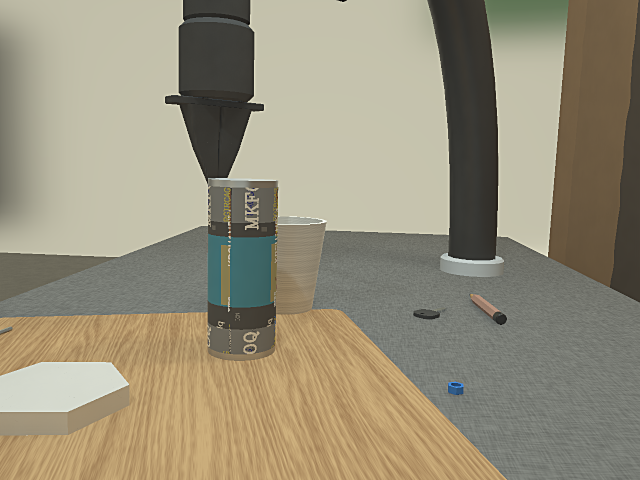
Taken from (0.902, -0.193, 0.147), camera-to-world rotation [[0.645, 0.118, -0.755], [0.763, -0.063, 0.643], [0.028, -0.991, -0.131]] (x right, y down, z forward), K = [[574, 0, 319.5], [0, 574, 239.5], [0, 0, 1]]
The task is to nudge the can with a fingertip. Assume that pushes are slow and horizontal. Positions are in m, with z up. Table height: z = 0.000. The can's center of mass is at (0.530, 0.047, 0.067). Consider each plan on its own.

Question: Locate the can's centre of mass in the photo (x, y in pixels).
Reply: (242, 266)

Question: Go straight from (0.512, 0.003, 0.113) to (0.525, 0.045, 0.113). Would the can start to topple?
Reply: Yes.

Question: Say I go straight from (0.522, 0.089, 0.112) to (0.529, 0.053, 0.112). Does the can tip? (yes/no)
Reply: yes
